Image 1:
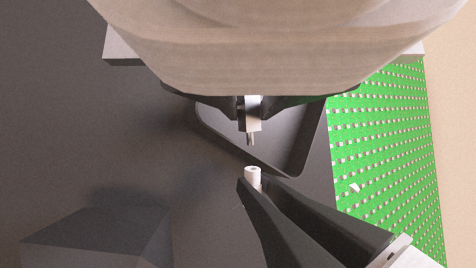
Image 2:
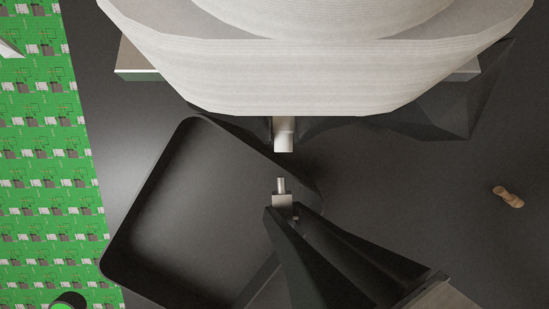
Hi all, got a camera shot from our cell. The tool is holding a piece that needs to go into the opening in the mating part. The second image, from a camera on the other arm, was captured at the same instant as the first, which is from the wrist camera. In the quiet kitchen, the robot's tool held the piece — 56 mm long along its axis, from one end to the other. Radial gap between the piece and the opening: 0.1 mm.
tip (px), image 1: (250, 144)
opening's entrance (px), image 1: (252, 168)
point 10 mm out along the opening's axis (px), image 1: (252, 158)
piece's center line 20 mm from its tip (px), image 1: (249, 124)
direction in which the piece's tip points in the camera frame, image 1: [0.06, 0.99, 0.16]
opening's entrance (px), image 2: (283, 151)
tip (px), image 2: (280, 176)
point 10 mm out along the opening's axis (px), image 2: (283, 163)
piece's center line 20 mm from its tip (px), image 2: (281, 199)
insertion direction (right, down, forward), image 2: [0.00, -1.00, -0.03]
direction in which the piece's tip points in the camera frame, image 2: [-0.05, -1.00, -0.05]
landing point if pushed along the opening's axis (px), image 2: (280, 151)
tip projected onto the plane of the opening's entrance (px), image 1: (250, 166)

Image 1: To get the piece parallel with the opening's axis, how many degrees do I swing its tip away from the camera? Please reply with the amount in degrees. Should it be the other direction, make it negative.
-1

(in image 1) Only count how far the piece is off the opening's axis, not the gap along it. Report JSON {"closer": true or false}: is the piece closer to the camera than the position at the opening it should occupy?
{"closer": false}

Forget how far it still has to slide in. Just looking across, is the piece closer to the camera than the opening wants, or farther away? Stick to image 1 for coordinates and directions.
farther away
